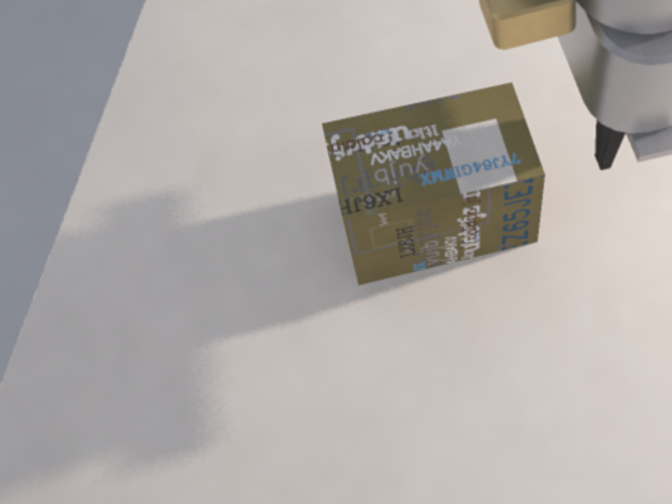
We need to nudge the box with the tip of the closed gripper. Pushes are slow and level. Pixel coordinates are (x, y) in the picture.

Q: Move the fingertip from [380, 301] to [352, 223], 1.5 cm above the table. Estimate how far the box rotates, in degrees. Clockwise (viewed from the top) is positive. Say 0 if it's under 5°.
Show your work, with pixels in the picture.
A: In the picture, it goes mostly up.
The center of mass is at [434, 185]. Projected to the push's height, it's at [435, 205].
The push's line passes left of the center of mass.
Pushing up, left of the center of mass, turns it clockwise.
Answer: 32
